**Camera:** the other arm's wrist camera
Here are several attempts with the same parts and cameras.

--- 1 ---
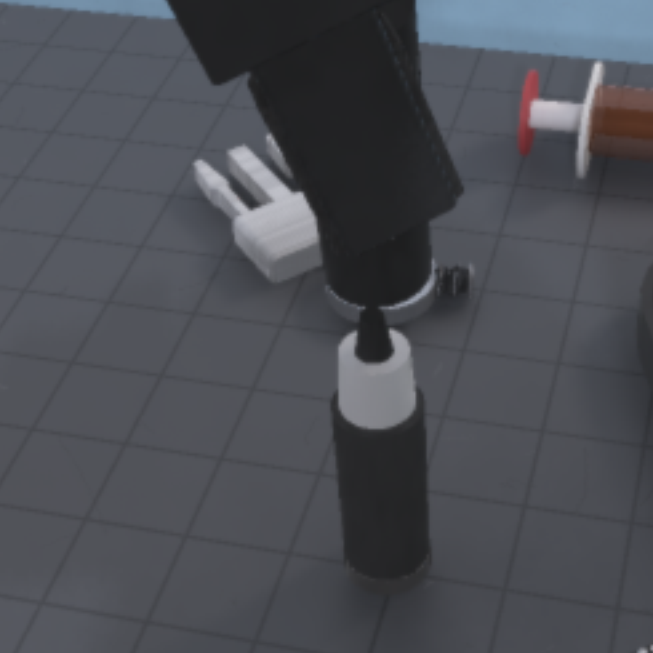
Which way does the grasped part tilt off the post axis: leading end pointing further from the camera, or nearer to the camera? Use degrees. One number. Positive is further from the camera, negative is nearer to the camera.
8
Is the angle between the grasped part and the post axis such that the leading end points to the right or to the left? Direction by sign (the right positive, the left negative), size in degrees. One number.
2
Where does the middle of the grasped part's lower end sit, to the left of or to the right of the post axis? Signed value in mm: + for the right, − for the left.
1.4
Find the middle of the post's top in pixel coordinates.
(371, 314)
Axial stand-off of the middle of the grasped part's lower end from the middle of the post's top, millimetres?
8.5 mm

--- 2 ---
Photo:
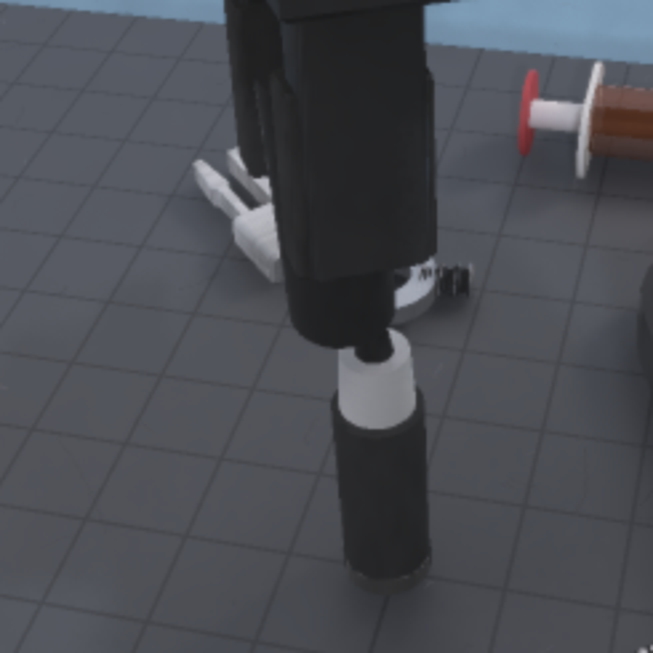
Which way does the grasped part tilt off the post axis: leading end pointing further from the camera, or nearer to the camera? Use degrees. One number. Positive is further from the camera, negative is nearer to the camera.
9
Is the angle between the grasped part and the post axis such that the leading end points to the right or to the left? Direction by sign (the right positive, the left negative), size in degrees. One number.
1
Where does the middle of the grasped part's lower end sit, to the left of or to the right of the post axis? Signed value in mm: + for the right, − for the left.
-4.4
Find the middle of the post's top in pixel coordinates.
(371, 314)
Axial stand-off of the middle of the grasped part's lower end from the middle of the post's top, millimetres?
2.6 mm
